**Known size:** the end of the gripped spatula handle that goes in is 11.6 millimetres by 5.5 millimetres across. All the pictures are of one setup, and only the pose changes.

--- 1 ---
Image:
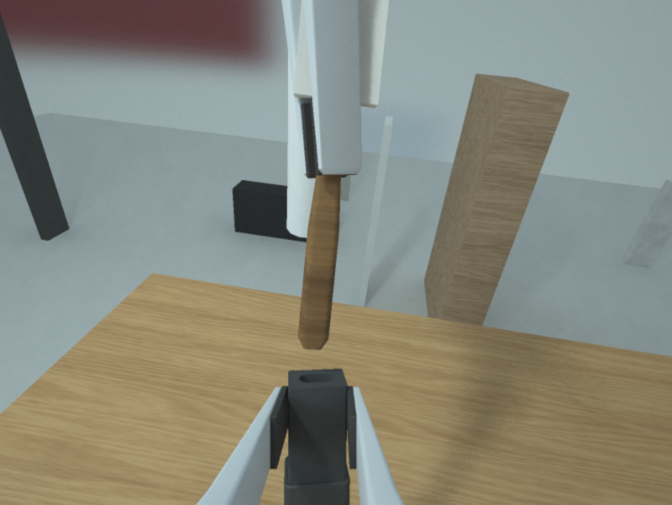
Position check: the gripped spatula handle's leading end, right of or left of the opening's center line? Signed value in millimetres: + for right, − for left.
-1.8

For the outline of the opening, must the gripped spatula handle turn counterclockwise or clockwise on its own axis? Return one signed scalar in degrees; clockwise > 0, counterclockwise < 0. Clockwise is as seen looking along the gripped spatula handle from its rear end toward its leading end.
-1

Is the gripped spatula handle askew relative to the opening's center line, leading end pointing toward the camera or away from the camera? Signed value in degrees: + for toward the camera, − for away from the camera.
1

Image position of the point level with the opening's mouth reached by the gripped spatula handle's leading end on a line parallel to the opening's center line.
(312, 378)

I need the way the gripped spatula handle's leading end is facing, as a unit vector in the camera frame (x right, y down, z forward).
[-0.10, 0.99, 0.08]

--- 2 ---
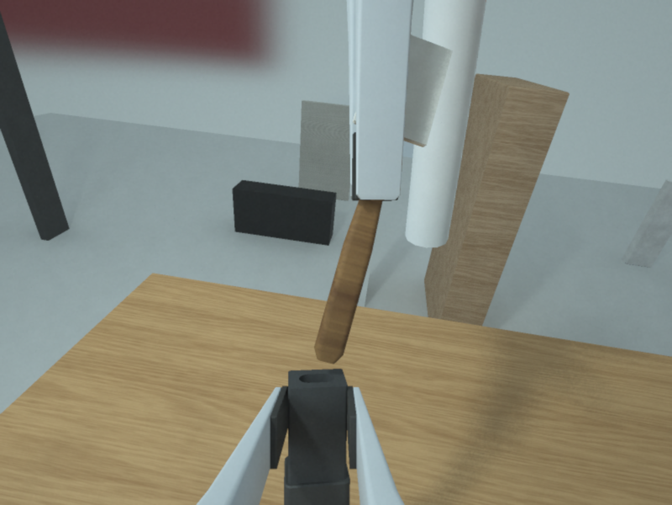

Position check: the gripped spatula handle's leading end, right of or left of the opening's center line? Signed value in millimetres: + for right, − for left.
3.4

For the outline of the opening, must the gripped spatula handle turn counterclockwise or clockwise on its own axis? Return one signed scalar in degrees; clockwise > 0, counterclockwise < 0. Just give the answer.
0

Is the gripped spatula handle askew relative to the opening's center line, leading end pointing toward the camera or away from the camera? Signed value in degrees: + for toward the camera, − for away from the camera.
7

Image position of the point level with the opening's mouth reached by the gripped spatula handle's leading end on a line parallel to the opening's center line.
(325, 377)

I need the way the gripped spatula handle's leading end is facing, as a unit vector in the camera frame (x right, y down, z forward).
[-0.27, 0.96, -0.04]

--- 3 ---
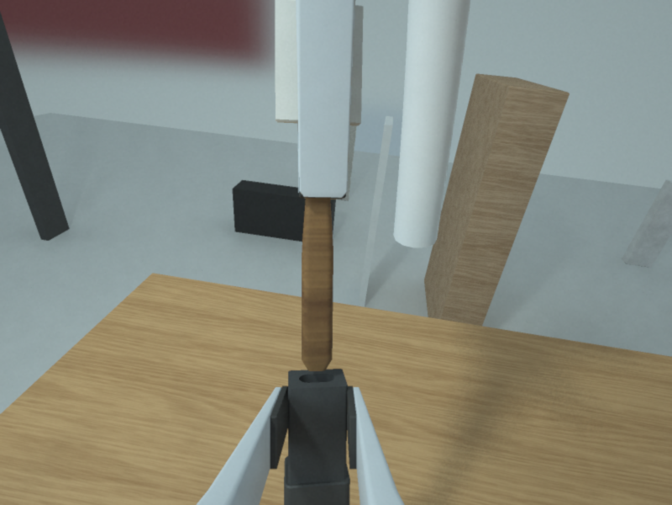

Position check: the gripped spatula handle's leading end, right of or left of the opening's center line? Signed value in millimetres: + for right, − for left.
0.0

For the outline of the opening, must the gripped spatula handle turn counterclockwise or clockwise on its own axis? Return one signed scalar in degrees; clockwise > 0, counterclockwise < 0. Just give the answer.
0

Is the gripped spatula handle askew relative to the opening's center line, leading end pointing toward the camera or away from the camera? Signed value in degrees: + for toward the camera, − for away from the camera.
0

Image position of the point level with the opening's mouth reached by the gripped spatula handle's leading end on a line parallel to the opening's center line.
(316, 378)

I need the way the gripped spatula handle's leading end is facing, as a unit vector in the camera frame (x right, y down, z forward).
[-0.01, 1.00, 0.10]

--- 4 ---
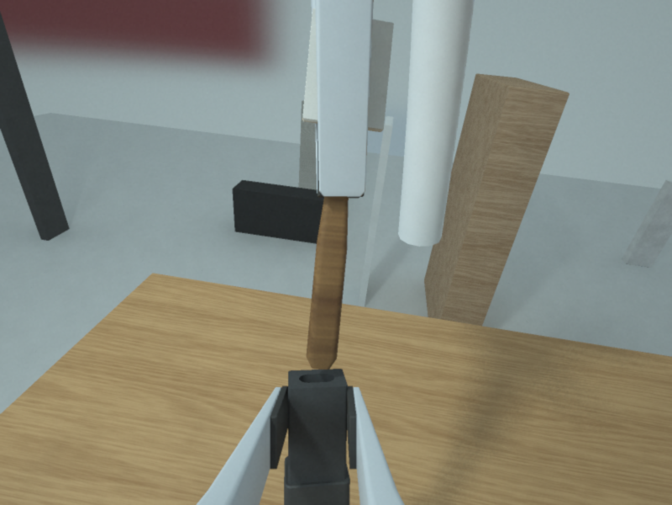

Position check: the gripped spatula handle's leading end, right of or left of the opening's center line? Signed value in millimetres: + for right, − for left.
1.4

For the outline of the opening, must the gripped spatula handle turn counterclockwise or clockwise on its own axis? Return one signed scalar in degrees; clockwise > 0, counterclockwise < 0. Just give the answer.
1

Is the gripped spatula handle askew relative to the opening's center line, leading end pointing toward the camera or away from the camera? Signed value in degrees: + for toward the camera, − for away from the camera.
4

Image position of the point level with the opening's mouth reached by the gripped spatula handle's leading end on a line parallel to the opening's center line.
(320, 379)

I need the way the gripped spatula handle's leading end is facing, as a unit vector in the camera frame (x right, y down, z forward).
[-0.09, 1.00, 0.02]

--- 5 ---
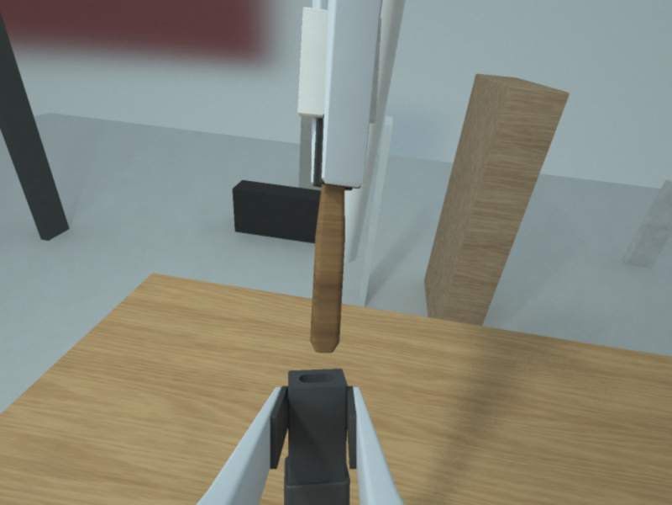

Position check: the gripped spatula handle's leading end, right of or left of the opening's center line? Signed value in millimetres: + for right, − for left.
2.8

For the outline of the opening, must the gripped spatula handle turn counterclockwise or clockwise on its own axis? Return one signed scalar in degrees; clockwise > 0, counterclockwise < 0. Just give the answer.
1

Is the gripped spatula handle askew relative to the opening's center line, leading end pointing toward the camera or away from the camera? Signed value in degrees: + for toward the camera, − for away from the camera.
4

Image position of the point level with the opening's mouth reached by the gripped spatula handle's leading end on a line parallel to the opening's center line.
(324, 372)

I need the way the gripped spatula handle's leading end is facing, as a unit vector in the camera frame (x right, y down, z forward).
[-0.05, 1.00, 0.02]

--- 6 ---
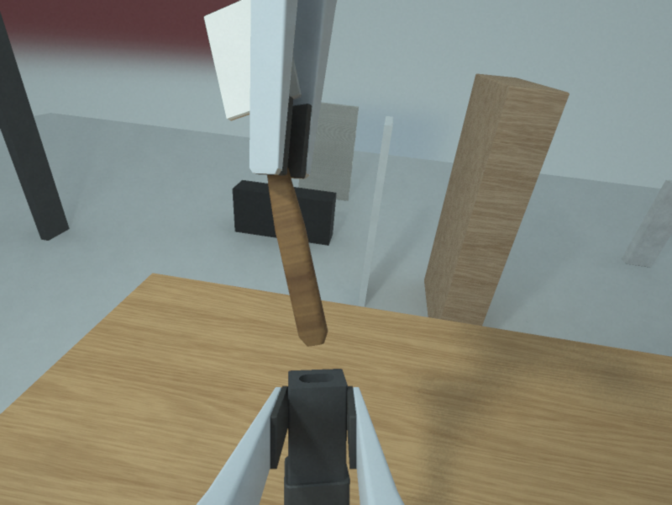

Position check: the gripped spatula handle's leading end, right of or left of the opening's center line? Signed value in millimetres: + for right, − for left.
-0.5

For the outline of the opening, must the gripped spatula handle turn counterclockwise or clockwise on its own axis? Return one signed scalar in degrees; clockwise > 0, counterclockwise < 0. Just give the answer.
-21

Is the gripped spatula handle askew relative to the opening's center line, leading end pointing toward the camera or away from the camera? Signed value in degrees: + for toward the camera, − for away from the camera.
5

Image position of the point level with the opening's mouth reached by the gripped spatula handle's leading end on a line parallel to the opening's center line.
(315, 377)

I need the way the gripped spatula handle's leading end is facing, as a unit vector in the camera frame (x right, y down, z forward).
[0.21, 0.98, 0.02]
